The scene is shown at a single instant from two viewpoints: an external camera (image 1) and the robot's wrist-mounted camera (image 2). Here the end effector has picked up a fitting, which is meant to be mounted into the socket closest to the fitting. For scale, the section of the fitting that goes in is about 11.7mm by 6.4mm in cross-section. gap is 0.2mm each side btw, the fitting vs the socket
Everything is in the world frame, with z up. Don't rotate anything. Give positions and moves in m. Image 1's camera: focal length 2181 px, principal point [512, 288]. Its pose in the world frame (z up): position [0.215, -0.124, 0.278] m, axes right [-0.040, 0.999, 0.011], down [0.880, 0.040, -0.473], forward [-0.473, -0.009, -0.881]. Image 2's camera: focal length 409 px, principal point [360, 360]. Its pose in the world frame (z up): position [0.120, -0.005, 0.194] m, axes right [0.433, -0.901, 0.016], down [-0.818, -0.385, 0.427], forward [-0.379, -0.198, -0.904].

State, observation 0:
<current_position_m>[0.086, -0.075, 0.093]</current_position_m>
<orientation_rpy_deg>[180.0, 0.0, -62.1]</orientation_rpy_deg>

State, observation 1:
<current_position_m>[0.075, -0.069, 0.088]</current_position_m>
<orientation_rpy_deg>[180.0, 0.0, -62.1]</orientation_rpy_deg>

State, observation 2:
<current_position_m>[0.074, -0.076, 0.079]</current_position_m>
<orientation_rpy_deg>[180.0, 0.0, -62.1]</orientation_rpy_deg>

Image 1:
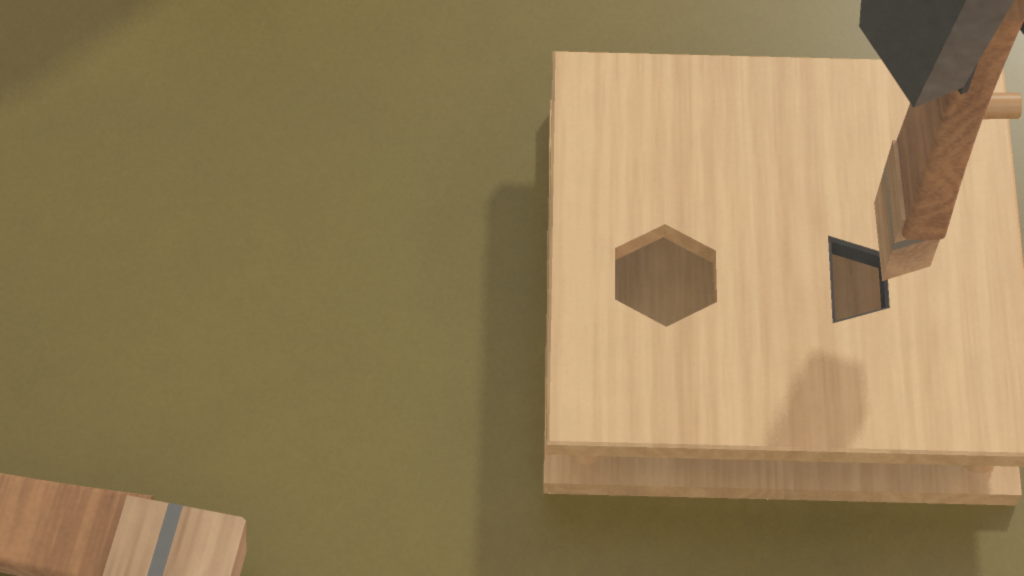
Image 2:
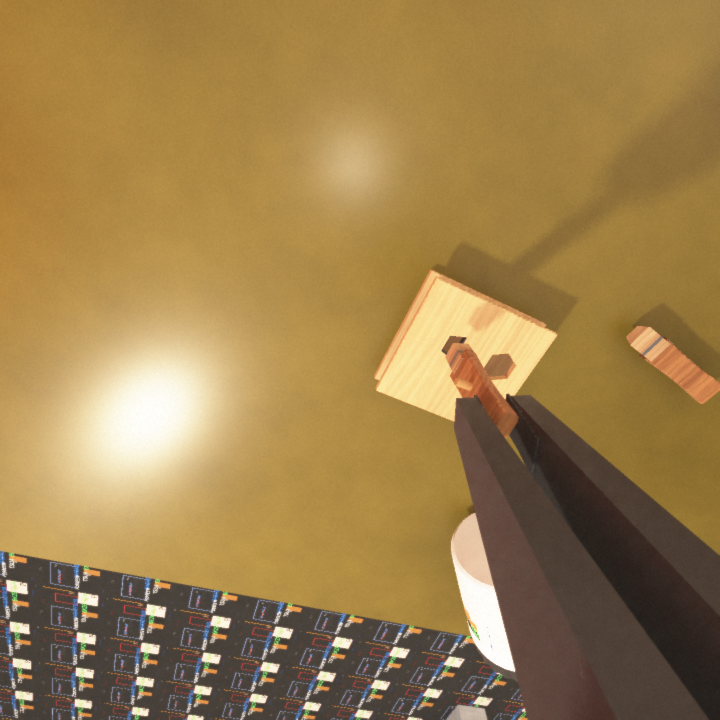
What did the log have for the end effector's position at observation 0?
[0.086, -0.075, 0.093]
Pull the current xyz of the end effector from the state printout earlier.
[0.074, -0.076, 0.079]
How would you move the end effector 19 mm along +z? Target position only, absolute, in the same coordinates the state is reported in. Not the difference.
[0.074, -0.076, 0.098]
